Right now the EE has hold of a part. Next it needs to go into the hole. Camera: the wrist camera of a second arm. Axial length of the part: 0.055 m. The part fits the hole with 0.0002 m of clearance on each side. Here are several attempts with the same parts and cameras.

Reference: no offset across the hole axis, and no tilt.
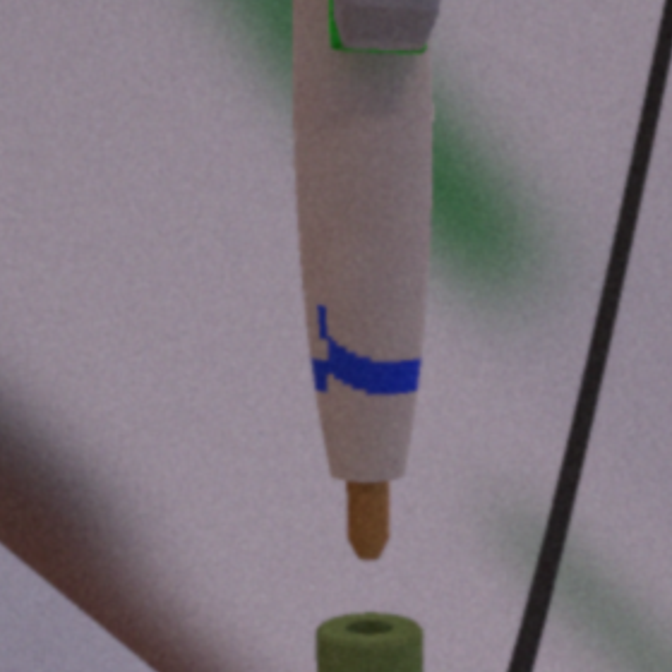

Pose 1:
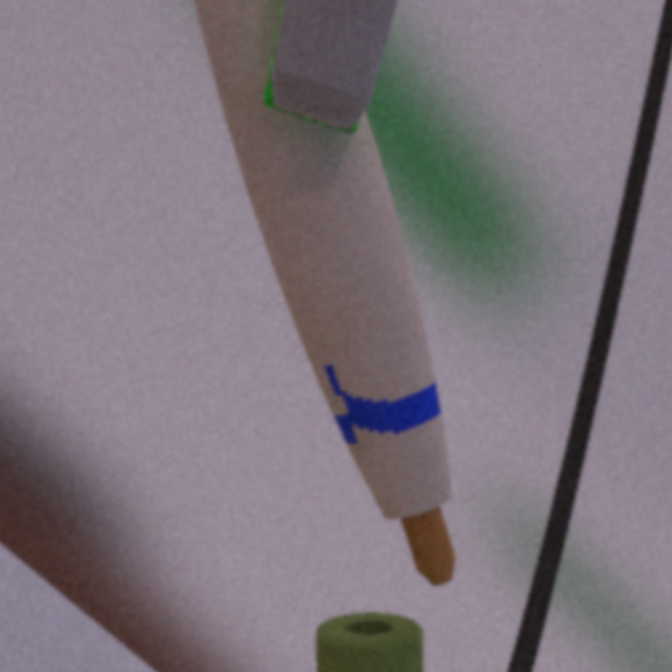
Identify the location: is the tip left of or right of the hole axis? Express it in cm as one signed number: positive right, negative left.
0.6

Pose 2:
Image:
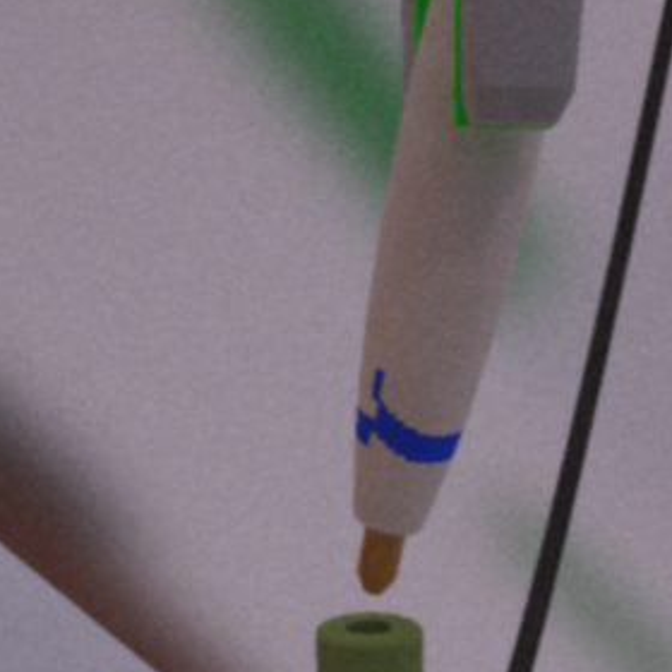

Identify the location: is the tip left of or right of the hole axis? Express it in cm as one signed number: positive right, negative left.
0.0

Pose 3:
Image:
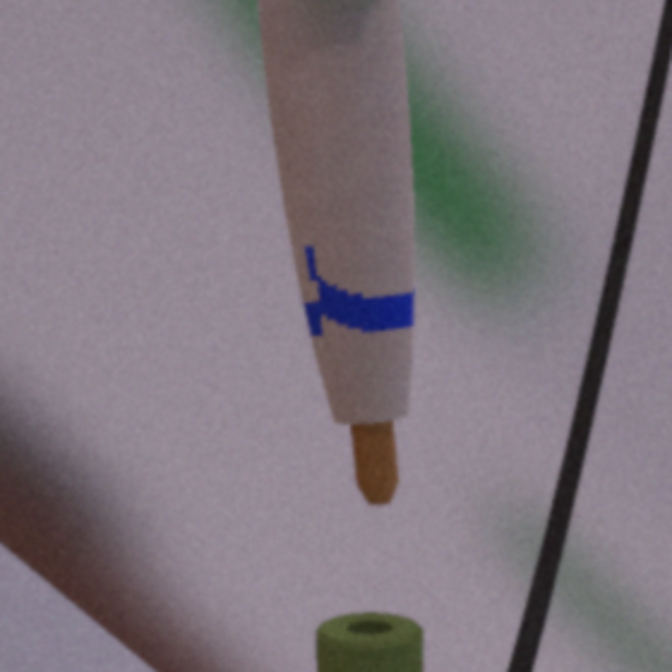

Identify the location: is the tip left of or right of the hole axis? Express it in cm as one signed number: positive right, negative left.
0.1

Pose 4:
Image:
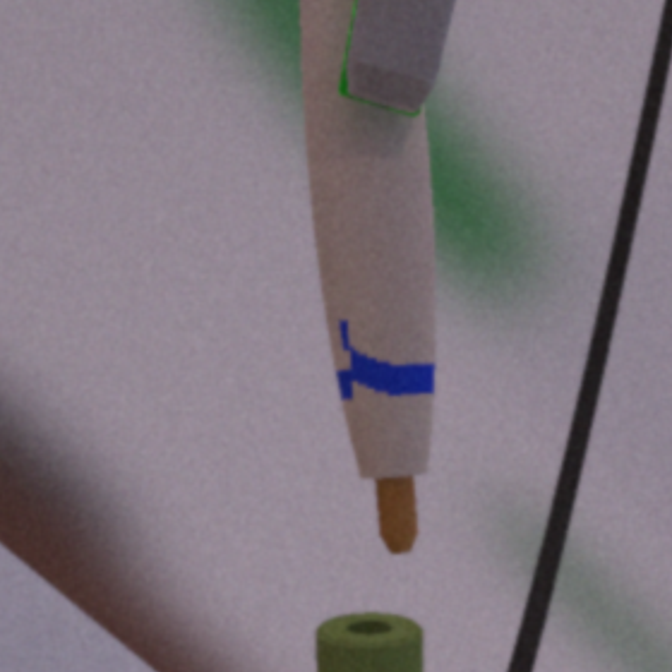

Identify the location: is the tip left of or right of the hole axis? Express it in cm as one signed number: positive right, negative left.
0.3

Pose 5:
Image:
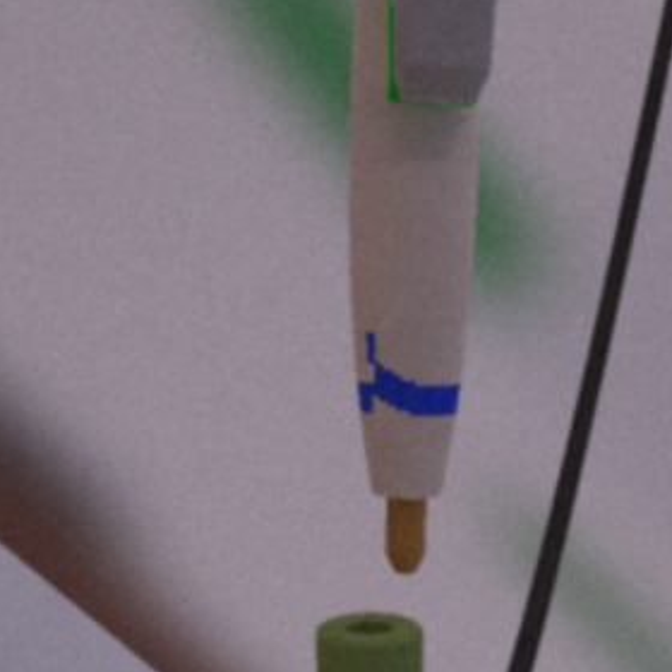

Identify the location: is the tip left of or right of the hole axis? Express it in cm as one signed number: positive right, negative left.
0.3
